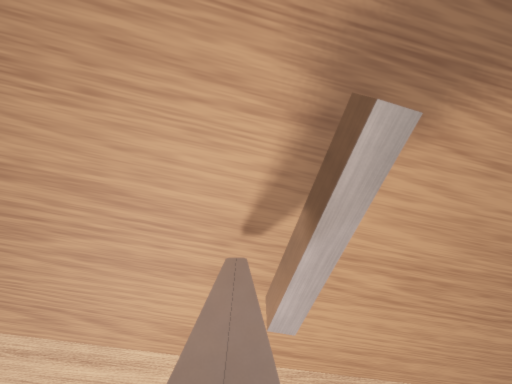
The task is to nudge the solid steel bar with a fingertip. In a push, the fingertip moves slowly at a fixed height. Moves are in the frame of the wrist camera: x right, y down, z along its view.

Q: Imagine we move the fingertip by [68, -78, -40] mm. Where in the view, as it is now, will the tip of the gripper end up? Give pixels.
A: [370, 124]

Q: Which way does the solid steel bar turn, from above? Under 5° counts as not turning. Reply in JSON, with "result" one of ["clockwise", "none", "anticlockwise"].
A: {"result": "clockwise"}

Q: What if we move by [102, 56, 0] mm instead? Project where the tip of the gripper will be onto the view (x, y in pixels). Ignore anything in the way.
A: [392, 346]

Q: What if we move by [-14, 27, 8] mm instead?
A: [217, 296]
